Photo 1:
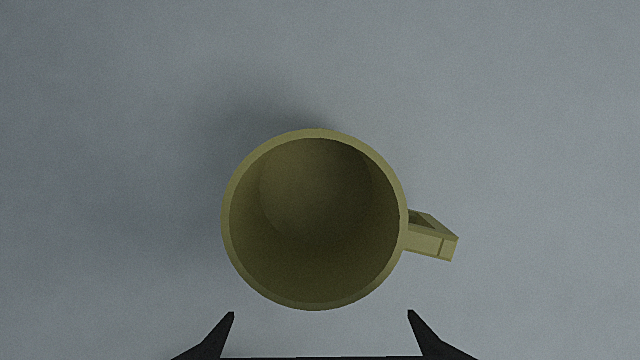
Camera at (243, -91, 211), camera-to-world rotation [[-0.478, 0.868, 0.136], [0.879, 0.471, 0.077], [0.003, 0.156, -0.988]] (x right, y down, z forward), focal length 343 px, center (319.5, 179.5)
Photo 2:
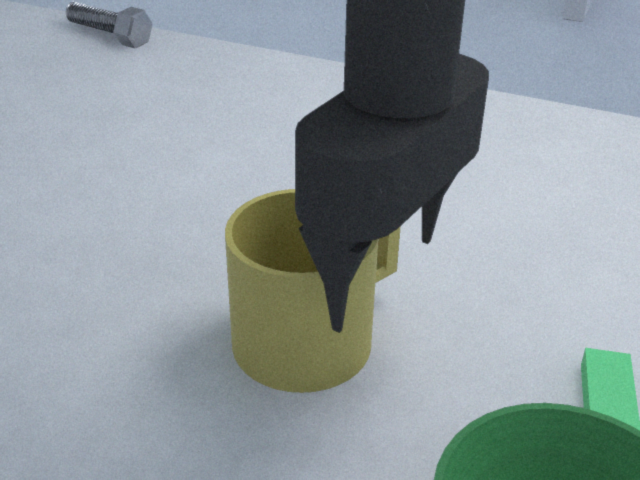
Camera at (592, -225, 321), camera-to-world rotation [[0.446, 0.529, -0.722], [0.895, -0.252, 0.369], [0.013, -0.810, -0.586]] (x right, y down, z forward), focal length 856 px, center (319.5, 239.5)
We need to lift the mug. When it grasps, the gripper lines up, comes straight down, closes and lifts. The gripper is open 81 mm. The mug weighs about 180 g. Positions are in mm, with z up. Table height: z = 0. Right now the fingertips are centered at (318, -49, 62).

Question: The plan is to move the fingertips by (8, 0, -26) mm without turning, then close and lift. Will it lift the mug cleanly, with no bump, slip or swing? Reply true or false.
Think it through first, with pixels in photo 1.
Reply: Open fingertips: (239, 300) and (387, 298)
Their height above the table: 36 mm
Way in: clear.
Between the pads: nothing. They close 14 mm to the side of it.
Answer: false
